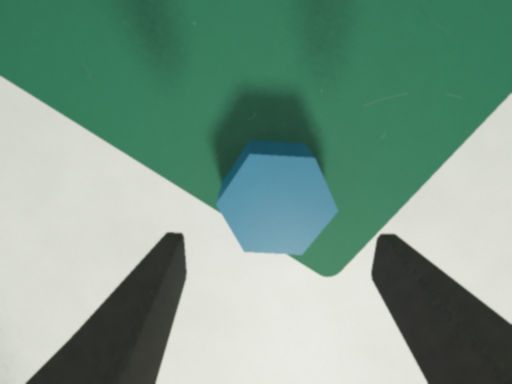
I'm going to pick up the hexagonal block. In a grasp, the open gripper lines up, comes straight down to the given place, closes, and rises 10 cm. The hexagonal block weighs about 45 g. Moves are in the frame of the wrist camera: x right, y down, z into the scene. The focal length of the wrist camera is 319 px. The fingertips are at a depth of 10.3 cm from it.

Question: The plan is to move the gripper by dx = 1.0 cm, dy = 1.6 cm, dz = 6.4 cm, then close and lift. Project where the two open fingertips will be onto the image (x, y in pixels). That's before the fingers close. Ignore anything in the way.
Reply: (230, 261) and (347, 261)

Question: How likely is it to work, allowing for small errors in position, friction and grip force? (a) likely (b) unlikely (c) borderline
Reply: b
